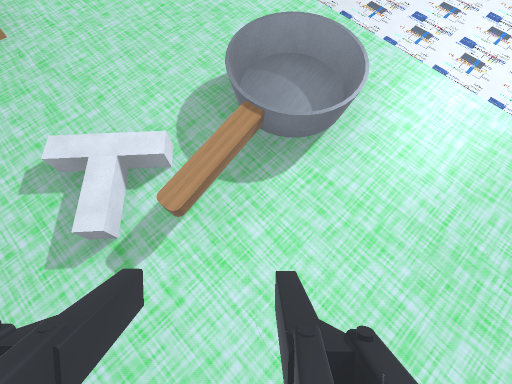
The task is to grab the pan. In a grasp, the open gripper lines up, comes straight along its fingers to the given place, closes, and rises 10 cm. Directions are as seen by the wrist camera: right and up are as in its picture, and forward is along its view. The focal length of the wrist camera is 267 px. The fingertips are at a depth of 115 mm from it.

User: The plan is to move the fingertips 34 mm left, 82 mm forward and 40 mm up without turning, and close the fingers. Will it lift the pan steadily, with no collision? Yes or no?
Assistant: No

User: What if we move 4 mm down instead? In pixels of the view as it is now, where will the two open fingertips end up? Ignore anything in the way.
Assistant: (143, 297) and (275, 299)

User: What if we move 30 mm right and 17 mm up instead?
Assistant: (212, 249) and (344, 251)
